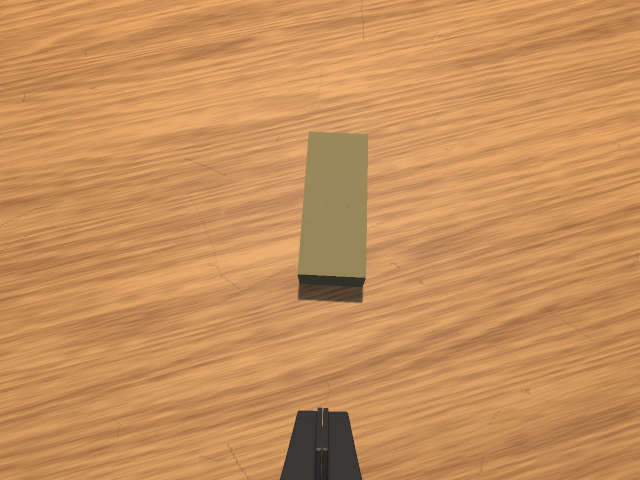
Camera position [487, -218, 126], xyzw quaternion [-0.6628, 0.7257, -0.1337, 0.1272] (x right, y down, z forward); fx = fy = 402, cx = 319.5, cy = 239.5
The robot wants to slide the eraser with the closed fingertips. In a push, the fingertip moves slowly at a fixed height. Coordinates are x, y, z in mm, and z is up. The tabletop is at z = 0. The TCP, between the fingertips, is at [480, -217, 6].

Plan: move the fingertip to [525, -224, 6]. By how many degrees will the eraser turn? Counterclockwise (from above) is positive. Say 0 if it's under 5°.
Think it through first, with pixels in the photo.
The push goes from [322, 426] to [331, 267].
In the photo, it goes mostly up.
The center of mass is at [334, 206].
The push's line passes through the center of mass.
Pushing up, through the center of mass, slides it with almost no turn.
Answer: 0
